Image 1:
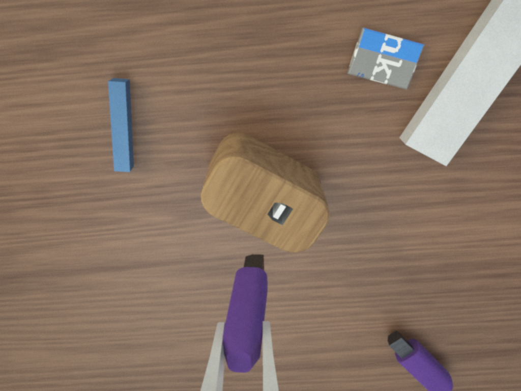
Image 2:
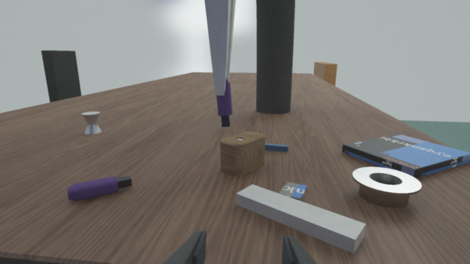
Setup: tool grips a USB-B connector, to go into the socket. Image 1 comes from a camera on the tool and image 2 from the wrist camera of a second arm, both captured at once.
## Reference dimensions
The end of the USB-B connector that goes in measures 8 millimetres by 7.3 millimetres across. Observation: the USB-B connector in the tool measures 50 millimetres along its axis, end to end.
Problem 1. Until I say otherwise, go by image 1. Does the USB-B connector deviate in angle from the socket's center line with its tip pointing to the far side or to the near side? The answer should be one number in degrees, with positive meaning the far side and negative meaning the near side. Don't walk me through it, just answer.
-5.6
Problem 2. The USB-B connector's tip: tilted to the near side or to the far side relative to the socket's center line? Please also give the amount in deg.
5.6° to the near side
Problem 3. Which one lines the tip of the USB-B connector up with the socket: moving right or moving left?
Right
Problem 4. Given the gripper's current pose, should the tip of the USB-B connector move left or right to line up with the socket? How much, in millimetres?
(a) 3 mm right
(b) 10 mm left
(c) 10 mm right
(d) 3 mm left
c
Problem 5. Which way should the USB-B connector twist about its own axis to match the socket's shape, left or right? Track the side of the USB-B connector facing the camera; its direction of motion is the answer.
Right
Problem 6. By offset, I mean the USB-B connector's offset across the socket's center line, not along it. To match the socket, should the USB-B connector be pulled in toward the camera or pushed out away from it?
Pulled in
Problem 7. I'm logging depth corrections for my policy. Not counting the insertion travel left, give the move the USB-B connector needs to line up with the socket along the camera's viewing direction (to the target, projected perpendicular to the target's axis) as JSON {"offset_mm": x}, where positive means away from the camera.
{"offset_mm": -17}
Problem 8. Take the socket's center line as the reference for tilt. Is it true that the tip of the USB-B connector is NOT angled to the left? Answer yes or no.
yes
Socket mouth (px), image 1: (279, 212)
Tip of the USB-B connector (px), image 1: (255, 261)
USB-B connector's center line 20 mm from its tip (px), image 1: (249, 296)
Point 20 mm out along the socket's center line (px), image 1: (281, 237)
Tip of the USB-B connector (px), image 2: (226, 126)
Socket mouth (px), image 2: (240, 138)
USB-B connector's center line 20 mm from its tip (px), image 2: (224, 107)
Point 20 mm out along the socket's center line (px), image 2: (240, 119)
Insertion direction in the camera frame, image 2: [0.00, 0.96, 0.26]
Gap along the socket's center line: 10 mm
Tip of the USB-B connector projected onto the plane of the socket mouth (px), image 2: (226, 135)
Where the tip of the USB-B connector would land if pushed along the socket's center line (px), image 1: (255, 249)
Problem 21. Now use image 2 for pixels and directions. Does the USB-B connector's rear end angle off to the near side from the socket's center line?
No
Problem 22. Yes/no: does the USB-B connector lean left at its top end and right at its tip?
yes
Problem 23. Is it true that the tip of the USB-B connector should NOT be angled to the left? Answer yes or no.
no
